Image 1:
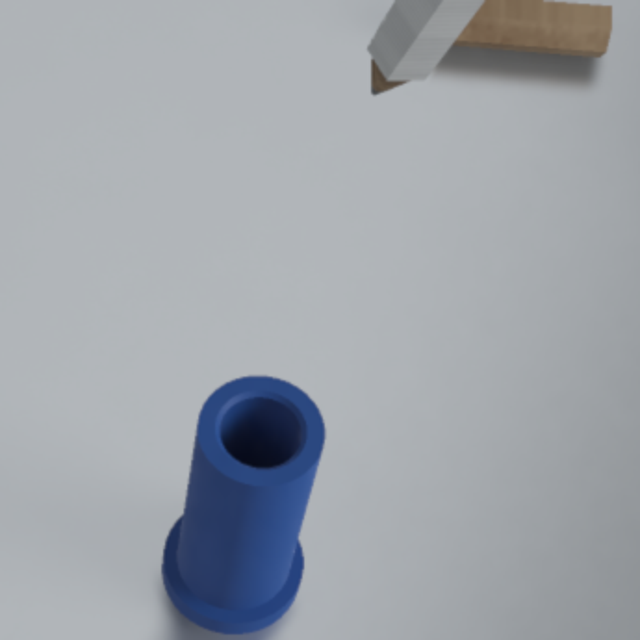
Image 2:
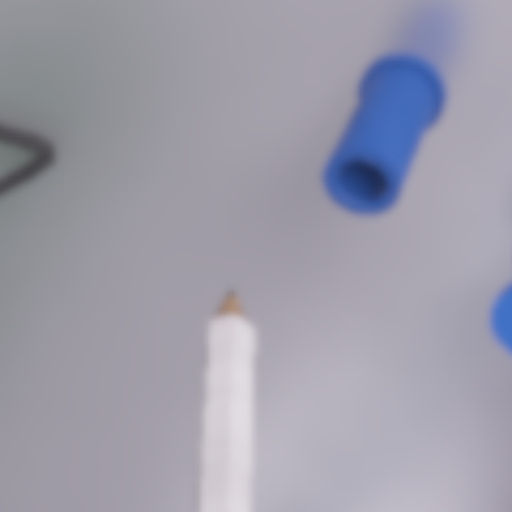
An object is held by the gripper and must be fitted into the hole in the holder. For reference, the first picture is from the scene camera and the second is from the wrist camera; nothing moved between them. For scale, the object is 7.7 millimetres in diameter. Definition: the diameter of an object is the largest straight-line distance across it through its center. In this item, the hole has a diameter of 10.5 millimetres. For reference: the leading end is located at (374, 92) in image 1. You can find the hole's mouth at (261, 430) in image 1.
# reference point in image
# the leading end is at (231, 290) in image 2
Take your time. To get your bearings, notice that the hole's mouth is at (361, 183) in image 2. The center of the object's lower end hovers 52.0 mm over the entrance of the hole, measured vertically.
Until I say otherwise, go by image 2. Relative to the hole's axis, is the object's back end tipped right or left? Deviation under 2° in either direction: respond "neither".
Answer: right
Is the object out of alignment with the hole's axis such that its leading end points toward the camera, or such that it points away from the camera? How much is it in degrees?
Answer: away, 8°
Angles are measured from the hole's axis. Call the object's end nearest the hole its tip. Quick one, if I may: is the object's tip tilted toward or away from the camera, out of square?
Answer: Away
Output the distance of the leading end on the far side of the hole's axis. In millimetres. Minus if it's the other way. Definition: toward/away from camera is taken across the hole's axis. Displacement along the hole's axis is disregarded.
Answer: -6
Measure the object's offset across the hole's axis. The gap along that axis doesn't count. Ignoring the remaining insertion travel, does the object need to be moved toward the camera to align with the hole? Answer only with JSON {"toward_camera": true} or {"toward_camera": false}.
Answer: {"toward_camera": false}
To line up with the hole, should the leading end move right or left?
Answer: right
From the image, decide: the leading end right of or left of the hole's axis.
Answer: left
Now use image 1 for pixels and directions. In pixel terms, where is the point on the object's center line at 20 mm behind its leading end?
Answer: (431, 9)
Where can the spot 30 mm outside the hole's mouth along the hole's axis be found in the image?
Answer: (289, 299)
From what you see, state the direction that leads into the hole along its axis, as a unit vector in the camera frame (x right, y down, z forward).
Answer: [0.03, 0.46, 0.89]
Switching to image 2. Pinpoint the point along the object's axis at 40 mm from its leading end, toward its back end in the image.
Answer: (224, 471)
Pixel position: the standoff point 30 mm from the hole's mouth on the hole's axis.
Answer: (322, 269)
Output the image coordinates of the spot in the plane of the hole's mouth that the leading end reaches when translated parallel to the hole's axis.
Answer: (316, 134)
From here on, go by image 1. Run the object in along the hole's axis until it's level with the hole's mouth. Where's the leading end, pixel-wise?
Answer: (311, 351)
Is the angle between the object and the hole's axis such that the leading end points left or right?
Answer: left
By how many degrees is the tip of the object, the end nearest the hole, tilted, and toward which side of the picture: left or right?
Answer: 10° to the left
